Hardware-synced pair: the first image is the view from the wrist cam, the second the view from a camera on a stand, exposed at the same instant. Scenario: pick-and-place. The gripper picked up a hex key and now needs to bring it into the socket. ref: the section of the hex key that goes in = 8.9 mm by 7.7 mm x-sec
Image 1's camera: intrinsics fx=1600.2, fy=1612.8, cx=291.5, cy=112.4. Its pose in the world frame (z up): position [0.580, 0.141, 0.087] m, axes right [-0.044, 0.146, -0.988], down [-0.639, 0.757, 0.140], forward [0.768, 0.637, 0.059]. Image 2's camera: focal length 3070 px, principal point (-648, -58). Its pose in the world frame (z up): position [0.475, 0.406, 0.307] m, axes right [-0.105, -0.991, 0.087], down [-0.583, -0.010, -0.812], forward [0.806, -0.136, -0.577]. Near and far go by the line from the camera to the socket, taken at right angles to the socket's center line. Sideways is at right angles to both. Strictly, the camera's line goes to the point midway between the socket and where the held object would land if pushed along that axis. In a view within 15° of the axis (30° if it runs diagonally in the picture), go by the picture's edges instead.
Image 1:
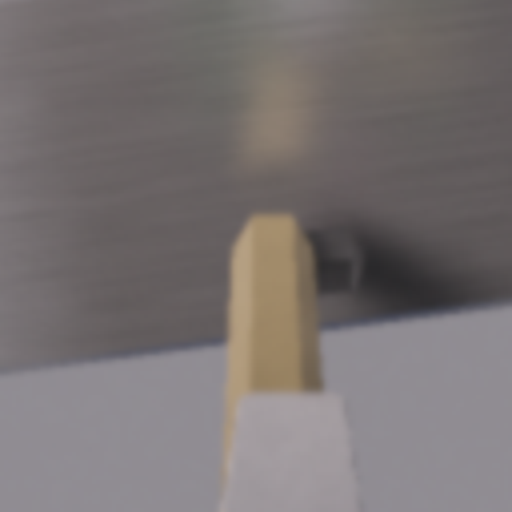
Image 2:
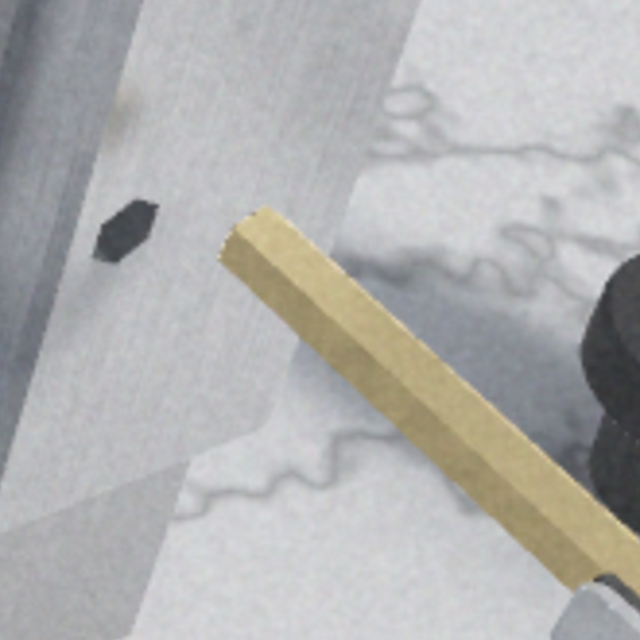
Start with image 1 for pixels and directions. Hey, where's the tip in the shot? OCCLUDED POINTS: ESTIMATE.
(272, 247)
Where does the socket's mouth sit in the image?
(327, 261)
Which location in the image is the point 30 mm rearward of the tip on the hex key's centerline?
(274, 362)
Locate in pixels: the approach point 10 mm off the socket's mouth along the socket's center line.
(327, 294)
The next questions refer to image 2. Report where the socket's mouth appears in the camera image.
(125, 231)
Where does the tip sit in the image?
(247, 235)
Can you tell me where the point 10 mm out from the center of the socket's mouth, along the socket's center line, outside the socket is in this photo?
(187, 288)
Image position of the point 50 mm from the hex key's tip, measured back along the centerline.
(602, 563)
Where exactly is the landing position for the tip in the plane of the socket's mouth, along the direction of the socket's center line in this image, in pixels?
(182, 178)
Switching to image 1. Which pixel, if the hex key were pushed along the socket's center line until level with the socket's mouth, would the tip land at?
(275, 215)
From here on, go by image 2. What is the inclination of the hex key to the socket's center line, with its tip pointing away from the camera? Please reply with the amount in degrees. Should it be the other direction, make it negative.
-1.1
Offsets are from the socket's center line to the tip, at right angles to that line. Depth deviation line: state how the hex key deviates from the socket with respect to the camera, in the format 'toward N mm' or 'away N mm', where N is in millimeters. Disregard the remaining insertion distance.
away 1.1 mm
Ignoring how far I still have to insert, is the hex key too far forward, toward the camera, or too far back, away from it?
It's too far back.
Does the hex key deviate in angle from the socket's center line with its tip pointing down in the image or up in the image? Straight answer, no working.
Up
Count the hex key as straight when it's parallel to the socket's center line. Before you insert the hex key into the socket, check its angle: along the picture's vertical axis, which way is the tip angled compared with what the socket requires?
Up
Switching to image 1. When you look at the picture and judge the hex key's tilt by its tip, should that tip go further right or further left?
The tip should go further right.
